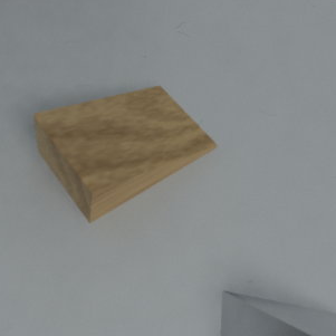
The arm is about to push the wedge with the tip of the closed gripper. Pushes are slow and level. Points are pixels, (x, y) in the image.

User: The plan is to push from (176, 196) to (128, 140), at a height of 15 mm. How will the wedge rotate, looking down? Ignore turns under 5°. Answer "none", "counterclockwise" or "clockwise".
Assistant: counterclockwise
